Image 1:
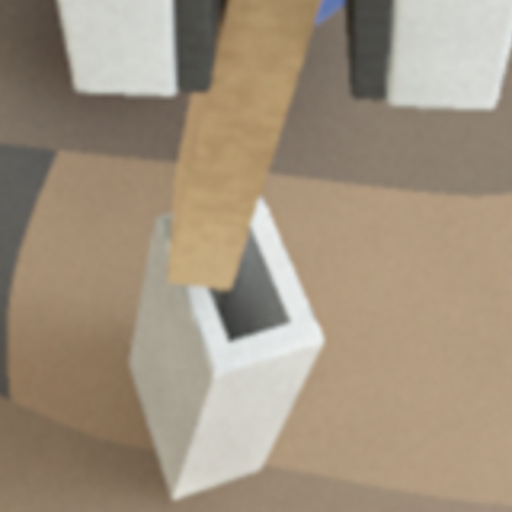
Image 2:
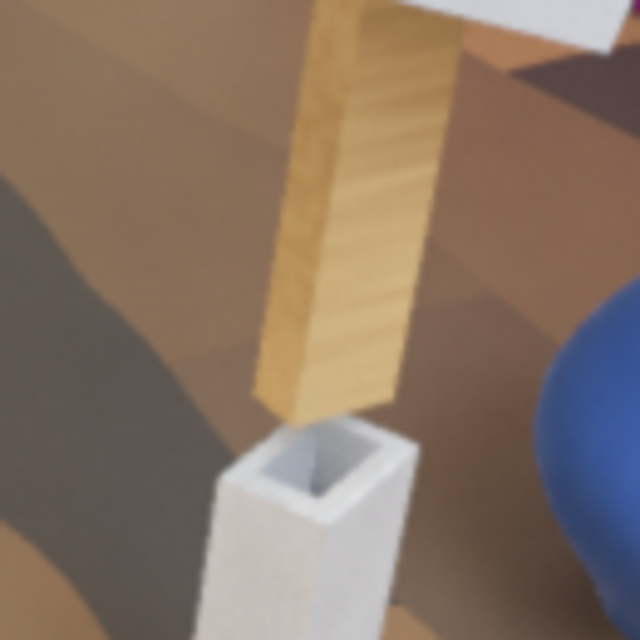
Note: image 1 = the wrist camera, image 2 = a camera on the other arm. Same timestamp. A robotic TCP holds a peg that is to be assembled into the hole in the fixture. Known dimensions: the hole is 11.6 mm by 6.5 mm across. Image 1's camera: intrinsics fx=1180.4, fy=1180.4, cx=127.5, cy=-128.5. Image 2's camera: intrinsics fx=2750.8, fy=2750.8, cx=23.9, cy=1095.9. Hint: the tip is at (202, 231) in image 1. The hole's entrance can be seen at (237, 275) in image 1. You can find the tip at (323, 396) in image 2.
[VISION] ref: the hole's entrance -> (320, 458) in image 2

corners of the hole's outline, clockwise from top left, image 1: (185, 230), (245, 213), (292, 323), (228, 343)
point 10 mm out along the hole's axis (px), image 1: (252, 228)
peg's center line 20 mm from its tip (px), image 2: (359, 188)
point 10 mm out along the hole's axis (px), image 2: (338, 358)
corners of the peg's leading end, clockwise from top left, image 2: (253, 394), (353, 366), (392, 399), (292, 428)
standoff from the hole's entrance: 0.33 cm
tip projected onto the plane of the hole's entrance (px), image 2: (317, 429)
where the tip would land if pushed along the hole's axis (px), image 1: (198, 246)
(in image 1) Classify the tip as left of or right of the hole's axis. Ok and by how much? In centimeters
0.44 cm left
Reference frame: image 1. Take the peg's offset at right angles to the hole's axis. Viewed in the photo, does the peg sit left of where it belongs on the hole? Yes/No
Yes
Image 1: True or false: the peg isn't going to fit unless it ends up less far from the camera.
True
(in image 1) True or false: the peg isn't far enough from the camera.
False
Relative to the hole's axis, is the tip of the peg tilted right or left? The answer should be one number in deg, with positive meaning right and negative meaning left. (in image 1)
0
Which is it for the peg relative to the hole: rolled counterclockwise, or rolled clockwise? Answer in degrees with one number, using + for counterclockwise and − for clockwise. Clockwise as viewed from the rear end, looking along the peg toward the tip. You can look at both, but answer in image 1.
-24
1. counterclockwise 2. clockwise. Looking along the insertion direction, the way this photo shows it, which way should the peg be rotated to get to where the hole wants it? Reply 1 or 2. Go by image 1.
1
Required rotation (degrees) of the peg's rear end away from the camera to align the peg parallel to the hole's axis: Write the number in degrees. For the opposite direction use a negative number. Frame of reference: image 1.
0
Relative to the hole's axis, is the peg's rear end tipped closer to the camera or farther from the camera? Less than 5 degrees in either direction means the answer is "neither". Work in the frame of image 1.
neither
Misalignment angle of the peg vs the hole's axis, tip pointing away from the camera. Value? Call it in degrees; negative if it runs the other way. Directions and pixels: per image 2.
0
